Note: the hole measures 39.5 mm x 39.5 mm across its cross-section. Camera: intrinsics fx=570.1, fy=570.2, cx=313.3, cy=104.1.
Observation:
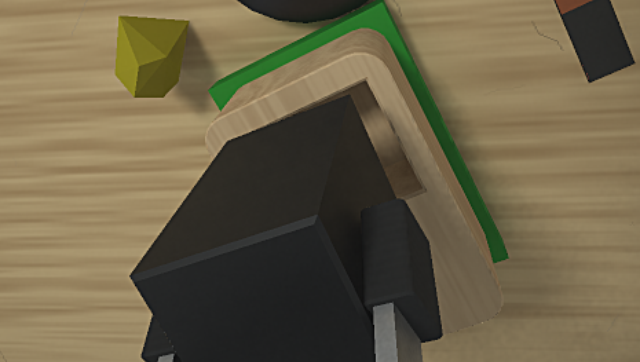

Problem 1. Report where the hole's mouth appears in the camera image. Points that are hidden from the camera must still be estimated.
(337, 162)

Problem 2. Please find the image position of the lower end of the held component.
(315, 174)

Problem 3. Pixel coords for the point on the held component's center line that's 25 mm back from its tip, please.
(300, 221)

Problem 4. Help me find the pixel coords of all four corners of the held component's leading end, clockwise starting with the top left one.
(232, 141), (348, 97), (398, 208), (286, 244)

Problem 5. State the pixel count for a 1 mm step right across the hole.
3.2

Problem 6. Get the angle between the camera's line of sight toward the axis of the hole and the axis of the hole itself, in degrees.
26

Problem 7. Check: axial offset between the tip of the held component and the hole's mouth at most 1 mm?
No

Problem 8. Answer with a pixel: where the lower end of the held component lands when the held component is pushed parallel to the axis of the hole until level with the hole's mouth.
(321, 150)

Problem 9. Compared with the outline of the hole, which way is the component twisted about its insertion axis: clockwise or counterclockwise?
It's twisted clockwise.

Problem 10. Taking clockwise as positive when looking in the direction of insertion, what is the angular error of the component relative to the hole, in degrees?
4°

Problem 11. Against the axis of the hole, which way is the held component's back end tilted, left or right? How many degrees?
1° left

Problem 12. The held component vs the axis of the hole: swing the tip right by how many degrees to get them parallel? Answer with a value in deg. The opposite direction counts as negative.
-1

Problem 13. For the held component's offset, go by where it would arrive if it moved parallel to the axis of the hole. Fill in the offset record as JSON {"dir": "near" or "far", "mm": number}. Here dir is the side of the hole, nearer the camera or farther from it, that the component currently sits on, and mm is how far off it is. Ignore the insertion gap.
{"dir": "near", "mm": 2.7}

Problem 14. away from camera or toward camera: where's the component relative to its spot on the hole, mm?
toward camera, 2.7 mm

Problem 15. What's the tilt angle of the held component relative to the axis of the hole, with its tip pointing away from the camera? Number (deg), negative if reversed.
0
